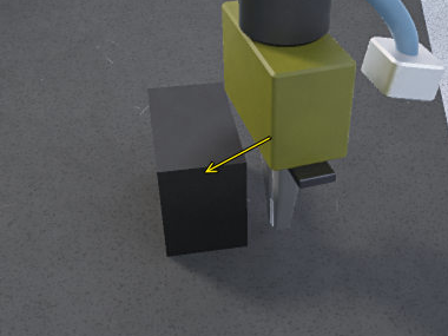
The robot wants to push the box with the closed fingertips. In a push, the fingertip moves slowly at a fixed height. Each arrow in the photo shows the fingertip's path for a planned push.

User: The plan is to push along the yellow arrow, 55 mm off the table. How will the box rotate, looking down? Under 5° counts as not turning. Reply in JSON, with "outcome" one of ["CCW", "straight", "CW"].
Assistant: {"outcome": "CW"}
